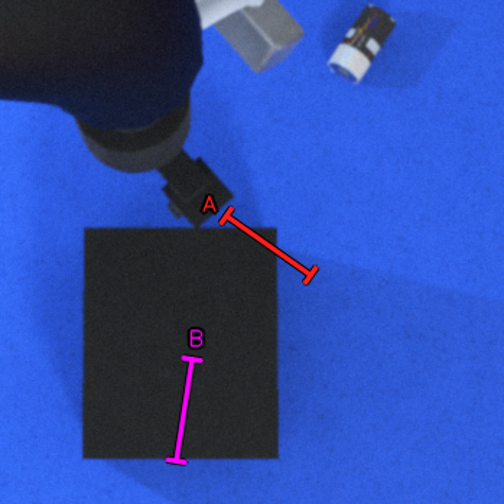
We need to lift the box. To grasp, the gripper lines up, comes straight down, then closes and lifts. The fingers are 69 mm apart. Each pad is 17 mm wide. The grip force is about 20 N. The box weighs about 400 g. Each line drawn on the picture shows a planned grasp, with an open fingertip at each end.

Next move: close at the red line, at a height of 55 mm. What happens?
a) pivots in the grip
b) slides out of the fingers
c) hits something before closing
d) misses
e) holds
b
